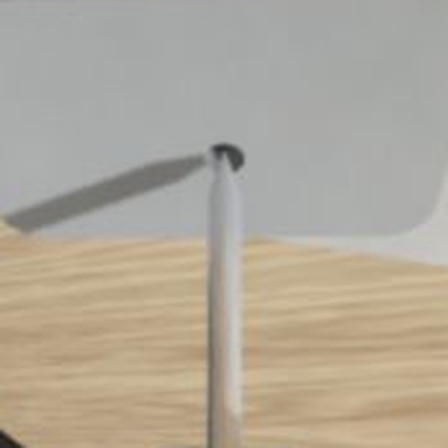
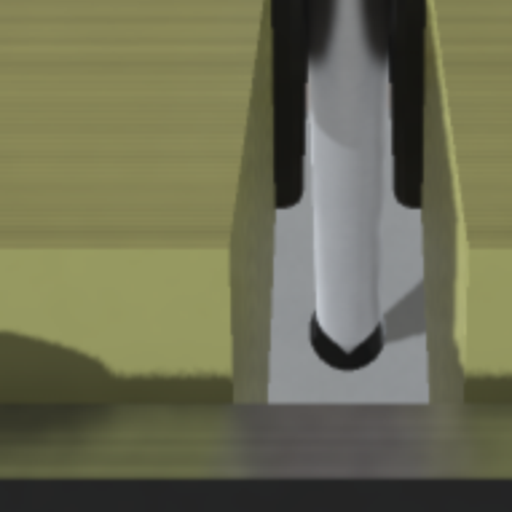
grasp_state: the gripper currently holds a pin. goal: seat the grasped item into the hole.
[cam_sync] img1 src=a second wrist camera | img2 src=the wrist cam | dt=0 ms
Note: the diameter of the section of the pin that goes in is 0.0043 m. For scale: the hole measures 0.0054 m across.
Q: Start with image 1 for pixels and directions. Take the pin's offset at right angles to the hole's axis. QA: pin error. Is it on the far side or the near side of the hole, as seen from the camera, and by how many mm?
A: Near side, 1 mm

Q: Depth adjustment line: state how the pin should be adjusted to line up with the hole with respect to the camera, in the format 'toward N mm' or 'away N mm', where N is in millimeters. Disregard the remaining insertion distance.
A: away 1 mm

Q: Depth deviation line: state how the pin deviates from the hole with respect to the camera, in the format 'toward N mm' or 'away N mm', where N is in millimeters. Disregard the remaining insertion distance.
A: toward 1 mm

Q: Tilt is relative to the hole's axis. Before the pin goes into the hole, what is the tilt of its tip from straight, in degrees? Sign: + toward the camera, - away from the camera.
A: +17°

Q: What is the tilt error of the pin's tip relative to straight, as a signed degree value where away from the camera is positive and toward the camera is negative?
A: -17°

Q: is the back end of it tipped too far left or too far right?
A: right

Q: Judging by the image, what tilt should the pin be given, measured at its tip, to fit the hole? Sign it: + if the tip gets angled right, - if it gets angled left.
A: 2°

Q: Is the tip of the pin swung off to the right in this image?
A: No.
